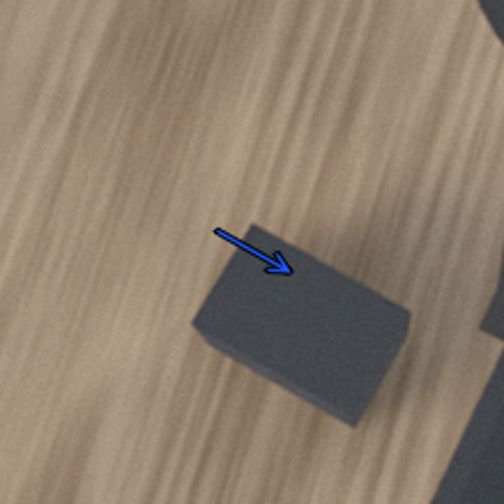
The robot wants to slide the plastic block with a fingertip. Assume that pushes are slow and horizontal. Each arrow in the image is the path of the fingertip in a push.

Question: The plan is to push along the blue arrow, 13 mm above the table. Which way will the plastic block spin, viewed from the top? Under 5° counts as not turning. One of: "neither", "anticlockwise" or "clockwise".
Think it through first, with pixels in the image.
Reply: The push goes from [217, 231] to [288, 271].
In the image, it goes mostly right.
The center of mass is at [305, 330]. Projected to the push's height, it's at [307, 335].
The push's line passes above the center of mass.
Pushing right, above the center of mass, turns it clockwise.
Answer: clockwise
